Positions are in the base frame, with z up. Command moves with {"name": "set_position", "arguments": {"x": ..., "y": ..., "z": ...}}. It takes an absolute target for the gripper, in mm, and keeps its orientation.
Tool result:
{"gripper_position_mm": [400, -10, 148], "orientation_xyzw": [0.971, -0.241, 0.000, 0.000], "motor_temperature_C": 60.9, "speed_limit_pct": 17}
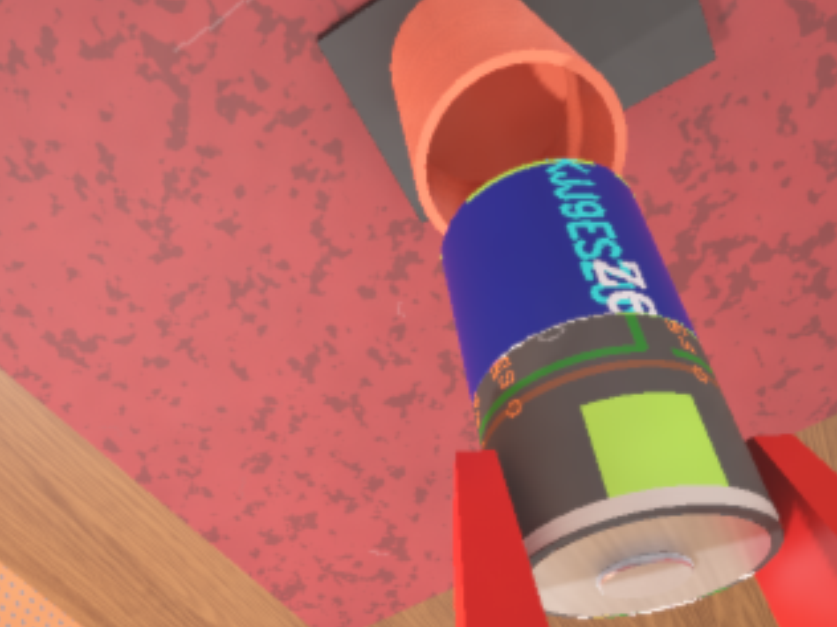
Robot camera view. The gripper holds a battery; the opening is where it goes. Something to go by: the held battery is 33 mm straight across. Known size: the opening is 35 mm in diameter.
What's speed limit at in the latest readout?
17%
